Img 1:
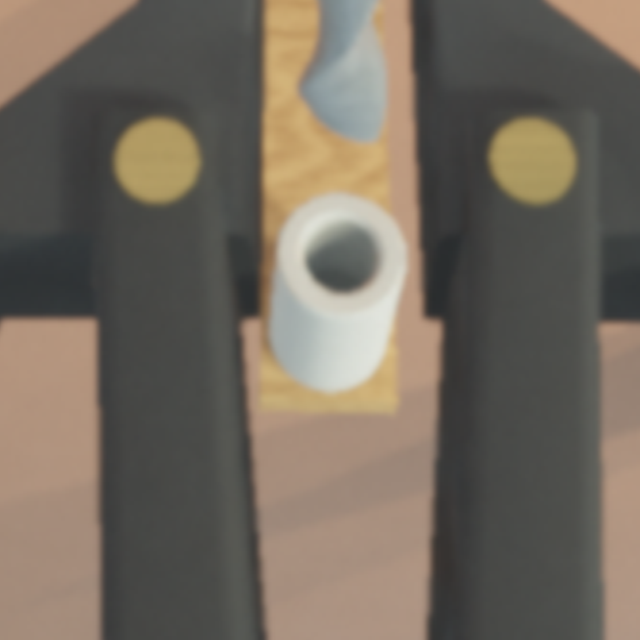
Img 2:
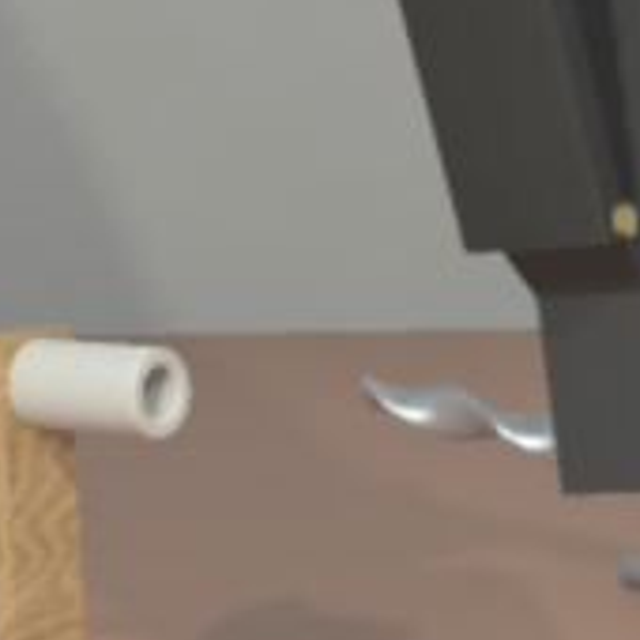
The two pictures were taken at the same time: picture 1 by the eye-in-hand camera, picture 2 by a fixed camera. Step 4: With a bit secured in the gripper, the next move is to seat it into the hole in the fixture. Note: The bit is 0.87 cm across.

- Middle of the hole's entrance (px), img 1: x=341, y=253
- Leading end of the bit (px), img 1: x=341, y=115
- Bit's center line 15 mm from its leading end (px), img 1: x=340, y=20
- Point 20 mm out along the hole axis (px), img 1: x=352, y=183
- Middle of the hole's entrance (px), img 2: x=162, y=393
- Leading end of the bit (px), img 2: x=372, y=393
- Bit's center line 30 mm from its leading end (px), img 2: x=531, y=431
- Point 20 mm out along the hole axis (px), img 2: x=256, y=401
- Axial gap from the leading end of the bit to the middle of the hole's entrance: 42 mm
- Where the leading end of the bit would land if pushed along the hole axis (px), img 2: x=171, y=377
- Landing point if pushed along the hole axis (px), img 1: x=319, y=274
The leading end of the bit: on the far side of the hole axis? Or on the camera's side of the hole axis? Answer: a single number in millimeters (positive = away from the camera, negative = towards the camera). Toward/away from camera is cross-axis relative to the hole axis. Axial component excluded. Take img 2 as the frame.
2
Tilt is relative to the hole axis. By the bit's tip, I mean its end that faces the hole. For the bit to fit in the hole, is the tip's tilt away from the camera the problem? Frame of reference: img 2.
No
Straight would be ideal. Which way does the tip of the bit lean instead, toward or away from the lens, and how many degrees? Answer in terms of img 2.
Toward the lens, 5°
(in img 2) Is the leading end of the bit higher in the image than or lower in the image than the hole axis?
Higher
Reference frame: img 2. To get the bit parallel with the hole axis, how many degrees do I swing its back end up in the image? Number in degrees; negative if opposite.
7
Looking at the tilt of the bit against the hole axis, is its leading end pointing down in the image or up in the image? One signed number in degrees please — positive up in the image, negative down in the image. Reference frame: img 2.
7
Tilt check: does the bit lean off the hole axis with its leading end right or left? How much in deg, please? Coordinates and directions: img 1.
Right, 5°
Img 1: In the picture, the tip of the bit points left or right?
right
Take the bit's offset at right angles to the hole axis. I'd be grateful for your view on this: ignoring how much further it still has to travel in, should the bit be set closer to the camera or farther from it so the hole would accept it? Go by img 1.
farther
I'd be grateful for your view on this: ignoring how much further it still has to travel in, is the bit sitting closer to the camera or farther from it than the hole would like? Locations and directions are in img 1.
closer
